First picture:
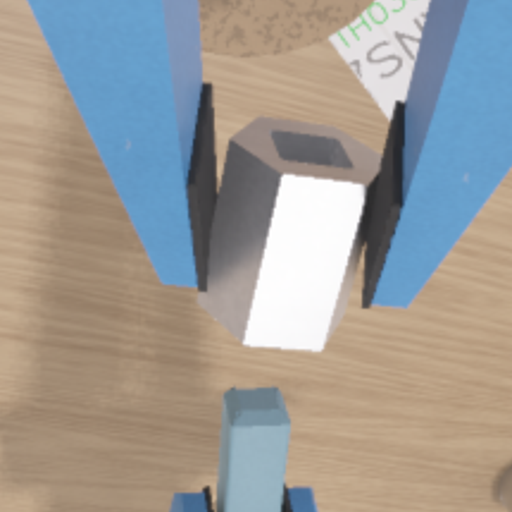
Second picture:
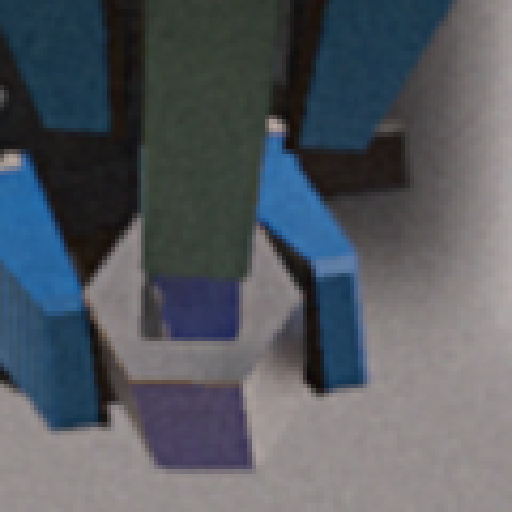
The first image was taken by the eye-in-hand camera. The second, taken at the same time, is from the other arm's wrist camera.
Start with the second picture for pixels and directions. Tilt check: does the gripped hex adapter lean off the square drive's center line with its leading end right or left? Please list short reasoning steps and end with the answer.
Leading end at x=191, y=294
20 mm back along its center line: x=206, y=373
If it were straight, that would be at x=184, y=383
The difference has a component of 21.2 px right
At about 9.22 px/mm, that's 21.2 / 9.22 = 2.3 mm
Its tail end leans asin(2.3 / 20) = 7° that way, so its leading end points left
So: left
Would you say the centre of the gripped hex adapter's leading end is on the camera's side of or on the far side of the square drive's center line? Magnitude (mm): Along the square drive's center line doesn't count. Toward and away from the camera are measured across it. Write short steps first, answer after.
The second picture: leading end at x=191, y=294, square drive at x=197, y=240
The first picture: leading end at x=271, y=310, square drive at x=257, y=399
Let g be the gap along the axis, d the offset away from the second picture's camera, and s the offset to the right in the second picture
s ≈ -0.2 mm
In the second picture it looks 5.4 mm out along the axis: 0.51 g - 0.86 d = 5.4
In the first picture it looks 12.6 mm out along the axis: 0.82 g - 0.55 d + 0.12 s = 12.6
Solving: g = 18.6 mm, d = 4.7 mm
So: far side, 4.7 mm
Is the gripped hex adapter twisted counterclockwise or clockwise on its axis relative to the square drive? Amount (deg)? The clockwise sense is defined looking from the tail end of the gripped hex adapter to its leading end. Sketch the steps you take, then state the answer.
Across its leading end, its midline runs from x=88, y=293 to x=295, y=295
Matched to the square drive, that would run from x=88, y=292 to x=295, y=296
So it's rolled about 1° clockwise
So: clockwise, 1 degree
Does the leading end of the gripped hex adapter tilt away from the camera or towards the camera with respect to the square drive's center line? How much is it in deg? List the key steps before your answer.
Leading end at x=191, y=294
20 mm back along its center line: x=206, y=373
If it were straight, that would be at x=184, y=383
The difference has a component of 10.9 px away from the camera
At about 8.27 px/mm, that's 10.9 / 8.27 = 1.3 mm
Its tail end leans asin(1.3 / 20) = 4° that way, so its leading end points towards the camera
So: towards, 4 degrees
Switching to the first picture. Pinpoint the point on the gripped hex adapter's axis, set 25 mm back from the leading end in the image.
x=310, y=151
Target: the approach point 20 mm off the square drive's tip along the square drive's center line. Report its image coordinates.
x=267, y=285
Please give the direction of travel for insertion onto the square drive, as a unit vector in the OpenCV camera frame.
[-0.06, 0.87, 0.48]
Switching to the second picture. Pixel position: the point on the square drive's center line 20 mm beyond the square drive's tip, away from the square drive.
x=189, y=343
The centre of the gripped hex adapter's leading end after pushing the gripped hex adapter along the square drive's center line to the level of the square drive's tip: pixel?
x=198, y=195
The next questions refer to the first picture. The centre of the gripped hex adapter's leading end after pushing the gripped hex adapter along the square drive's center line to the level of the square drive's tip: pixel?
x=261, y=416
